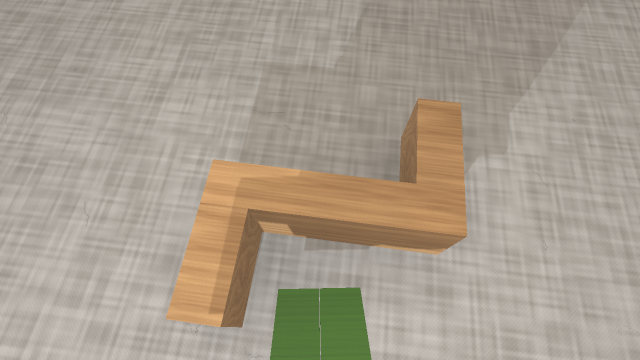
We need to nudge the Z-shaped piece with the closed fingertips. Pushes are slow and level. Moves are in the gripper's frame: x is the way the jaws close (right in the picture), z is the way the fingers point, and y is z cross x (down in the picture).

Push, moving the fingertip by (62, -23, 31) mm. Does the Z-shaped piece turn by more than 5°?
Yes

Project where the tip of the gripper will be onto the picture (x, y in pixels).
(470, 205)

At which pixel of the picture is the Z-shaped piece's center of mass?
(332, 210)

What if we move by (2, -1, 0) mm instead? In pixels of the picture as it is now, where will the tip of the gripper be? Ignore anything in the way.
(324, 307)

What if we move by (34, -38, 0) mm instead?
(429, 220)
